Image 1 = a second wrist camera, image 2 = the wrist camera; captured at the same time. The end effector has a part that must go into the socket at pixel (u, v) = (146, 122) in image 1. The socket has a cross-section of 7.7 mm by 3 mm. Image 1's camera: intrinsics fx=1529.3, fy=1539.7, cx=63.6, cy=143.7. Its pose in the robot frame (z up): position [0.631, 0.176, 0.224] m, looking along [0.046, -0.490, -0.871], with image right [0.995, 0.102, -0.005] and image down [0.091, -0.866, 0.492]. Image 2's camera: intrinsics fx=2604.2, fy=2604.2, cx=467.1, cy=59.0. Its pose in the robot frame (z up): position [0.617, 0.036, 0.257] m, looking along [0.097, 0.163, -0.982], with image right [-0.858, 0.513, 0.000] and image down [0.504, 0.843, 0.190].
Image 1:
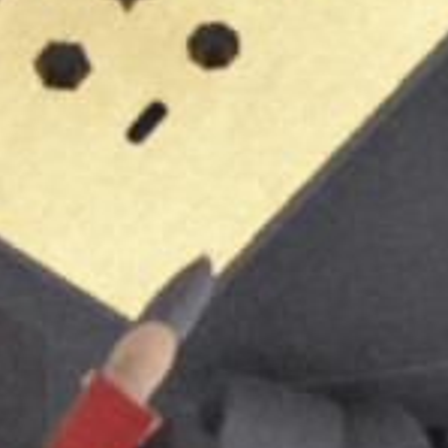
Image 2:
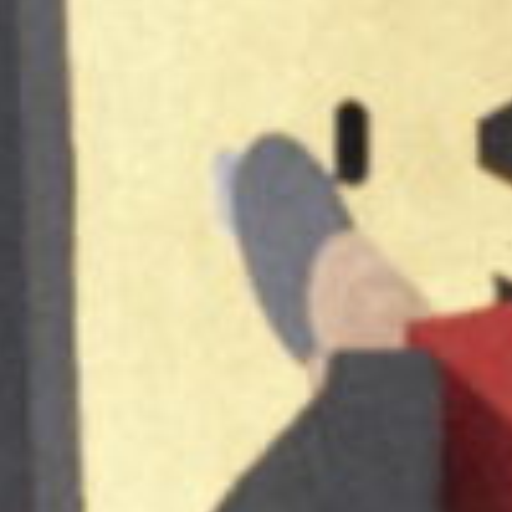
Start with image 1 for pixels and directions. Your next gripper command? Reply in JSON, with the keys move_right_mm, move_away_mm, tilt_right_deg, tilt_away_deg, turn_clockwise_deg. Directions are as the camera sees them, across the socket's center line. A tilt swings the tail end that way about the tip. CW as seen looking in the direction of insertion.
{"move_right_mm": -4.3, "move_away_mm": -7.7, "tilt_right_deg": 14, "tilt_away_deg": 17, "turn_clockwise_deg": 5}
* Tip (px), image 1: (194, 272)
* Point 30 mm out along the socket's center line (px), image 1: (156, 239)
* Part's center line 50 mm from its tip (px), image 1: (93, 436)
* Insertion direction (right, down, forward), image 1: [0.01, -0.49, 0.87]
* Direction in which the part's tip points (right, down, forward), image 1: [0.28, -0.24, 0.93]
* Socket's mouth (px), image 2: (351, 143)
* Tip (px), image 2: (226, 187)
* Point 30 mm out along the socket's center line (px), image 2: (333, 230)
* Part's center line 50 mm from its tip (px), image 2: (462, 402)
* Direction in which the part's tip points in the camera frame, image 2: [-0.37, -0.21, 0.91]
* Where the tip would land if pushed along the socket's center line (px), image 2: (254, 114)
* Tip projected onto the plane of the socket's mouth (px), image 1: (181, 166)
